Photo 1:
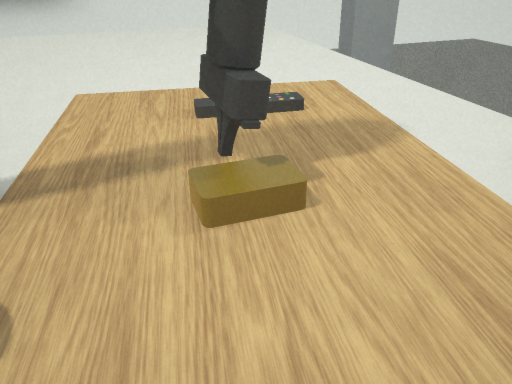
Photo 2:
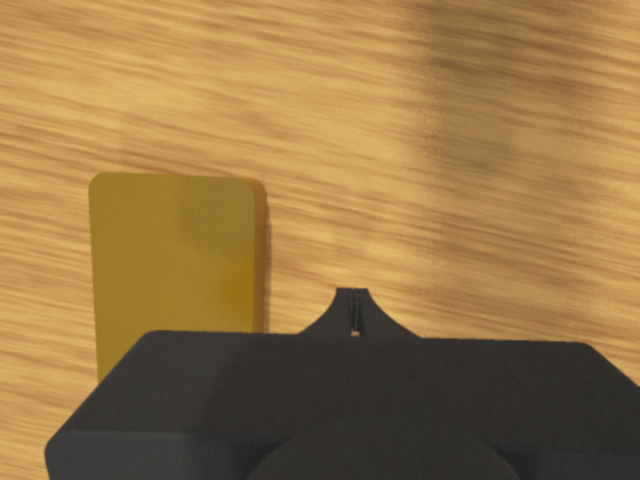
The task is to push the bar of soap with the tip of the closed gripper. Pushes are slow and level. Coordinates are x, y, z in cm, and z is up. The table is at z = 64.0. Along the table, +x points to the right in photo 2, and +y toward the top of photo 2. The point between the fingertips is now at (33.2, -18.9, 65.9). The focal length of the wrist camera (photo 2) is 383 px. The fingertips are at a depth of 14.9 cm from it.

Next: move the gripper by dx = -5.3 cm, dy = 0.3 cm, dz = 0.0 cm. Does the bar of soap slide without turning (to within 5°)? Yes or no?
Yes

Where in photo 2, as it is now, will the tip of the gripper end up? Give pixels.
(214, 291)
